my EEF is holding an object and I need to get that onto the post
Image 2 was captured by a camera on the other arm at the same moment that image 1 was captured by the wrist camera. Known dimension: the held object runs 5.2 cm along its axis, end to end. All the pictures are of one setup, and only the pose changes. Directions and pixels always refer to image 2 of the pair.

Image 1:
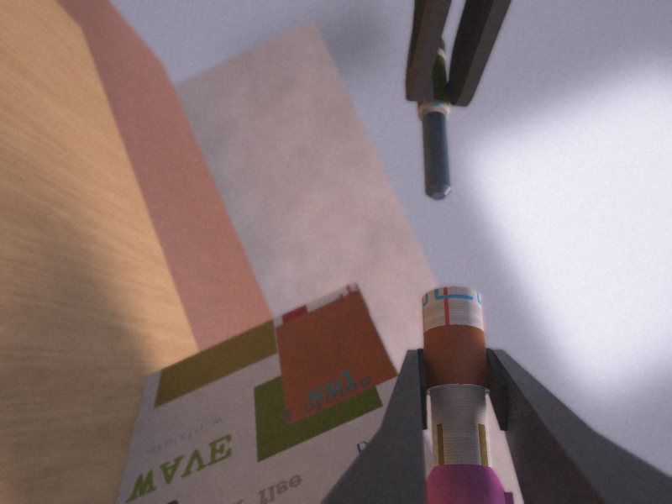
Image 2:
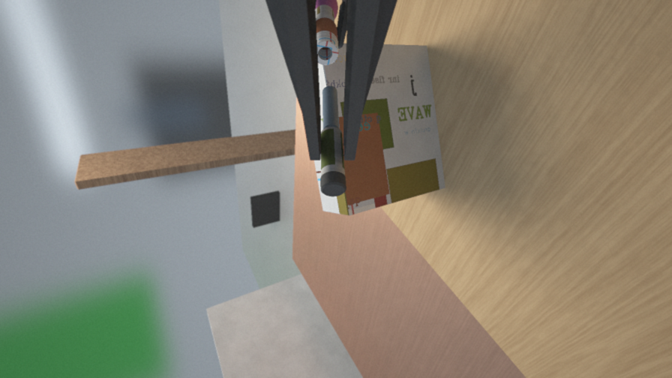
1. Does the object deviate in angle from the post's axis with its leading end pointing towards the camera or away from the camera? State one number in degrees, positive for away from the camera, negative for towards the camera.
0
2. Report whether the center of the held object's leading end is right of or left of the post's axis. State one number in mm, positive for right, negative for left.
-1
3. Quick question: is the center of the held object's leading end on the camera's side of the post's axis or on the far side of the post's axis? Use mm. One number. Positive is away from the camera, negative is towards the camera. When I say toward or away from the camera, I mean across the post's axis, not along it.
0
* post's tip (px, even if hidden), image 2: [329, 89]

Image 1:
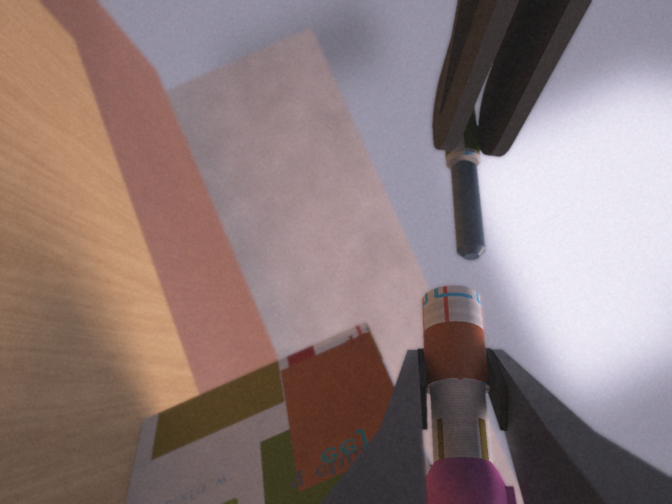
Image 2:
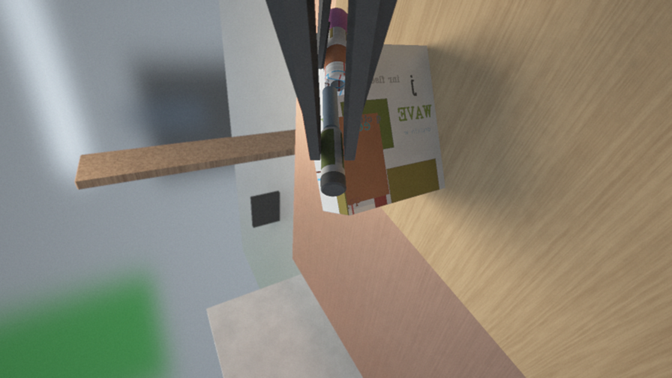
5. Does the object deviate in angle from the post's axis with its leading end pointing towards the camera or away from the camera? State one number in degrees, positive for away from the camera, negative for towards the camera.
+5
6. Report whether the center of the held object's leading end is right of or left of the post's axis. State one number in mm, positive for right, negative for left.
+4
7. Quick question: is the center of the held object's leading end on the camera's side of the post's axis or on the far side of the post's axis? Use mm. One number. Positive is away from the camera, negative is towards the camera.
+5
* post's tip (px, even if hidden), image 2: [329, 89]

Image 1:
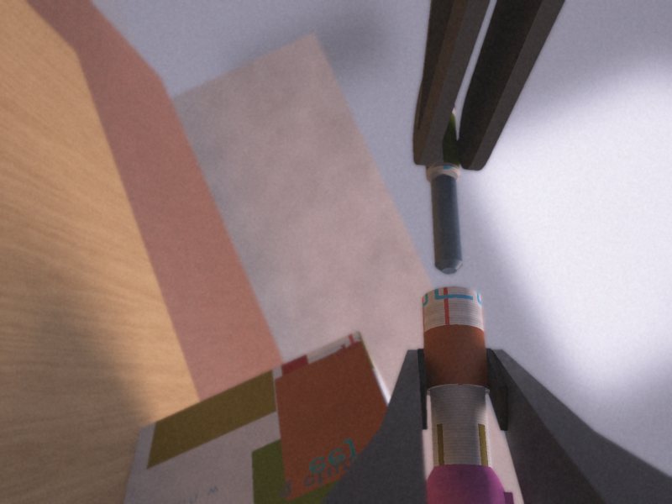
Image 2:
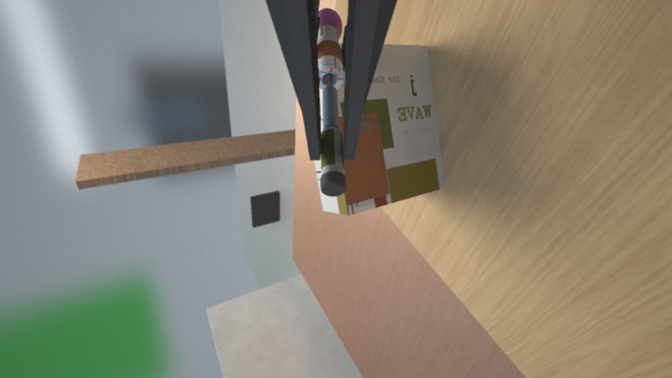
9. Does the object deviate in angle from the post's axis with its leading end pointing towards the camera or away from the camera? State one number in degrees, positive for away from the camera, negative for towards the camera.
0
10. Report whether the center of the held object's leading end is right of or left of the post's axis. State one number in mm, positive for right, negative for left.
0
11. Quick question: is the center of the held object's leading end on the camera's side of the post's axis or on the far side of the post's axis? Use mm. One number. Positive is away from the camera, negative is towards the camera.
0
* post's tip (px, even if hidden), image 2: [329, 89]

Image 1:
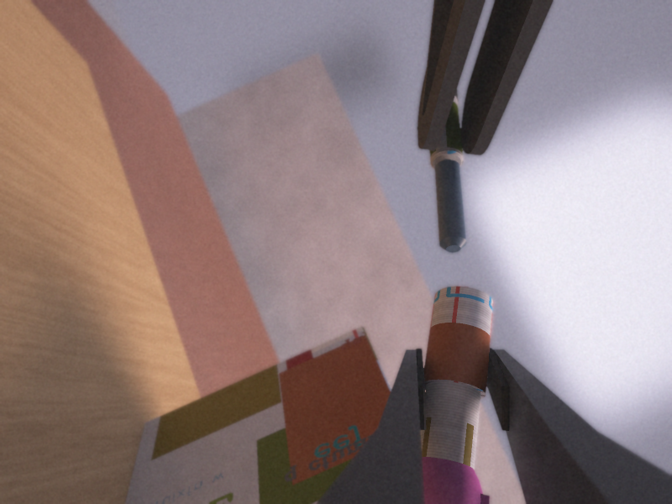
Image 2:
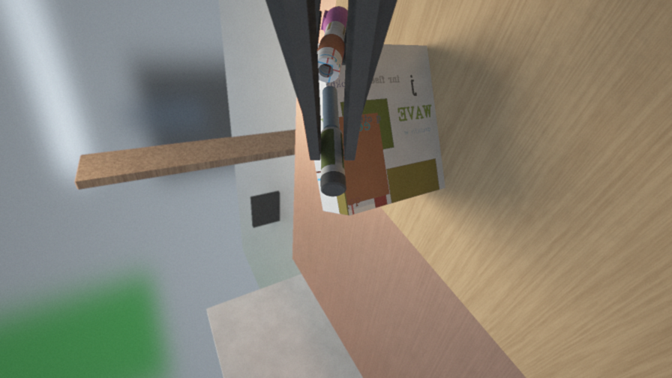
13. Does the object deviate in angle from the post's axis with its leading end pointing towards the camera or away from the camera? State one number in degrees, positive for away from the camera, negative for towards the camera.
-3
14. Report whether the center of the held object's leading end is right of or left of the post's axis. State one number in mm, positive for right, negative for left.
-1
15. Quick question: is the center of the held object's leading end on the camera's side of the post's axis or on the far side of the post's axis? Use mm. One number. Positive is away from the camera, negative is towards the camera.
0
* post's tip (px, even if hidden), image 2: [329, 89]

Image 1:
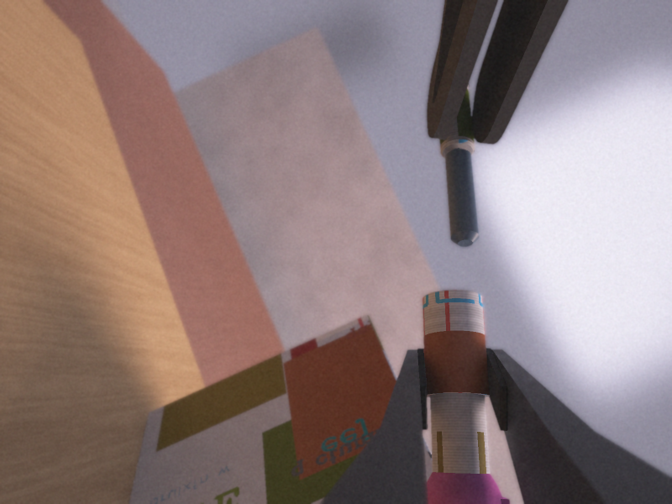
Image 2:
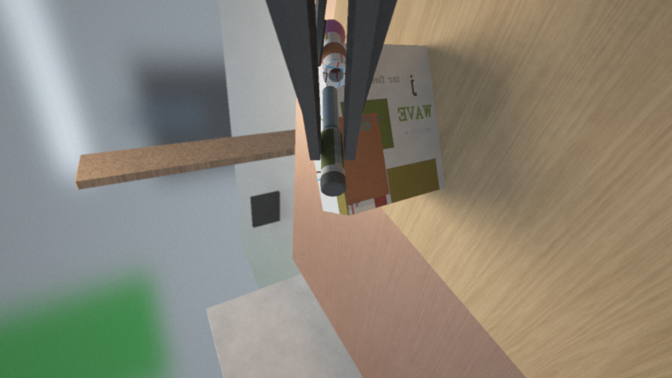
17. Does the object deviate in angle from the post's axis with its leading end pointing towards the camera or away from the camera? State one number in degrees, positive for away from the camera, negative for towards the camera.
-8
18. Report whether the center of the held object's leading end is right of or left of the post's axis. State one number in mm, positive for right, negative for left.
+3
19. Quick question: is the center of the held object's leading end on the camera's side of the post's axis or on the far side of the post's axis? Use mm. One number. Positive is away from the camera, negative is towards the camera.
+2
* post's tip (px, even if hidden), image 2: [329, 89]
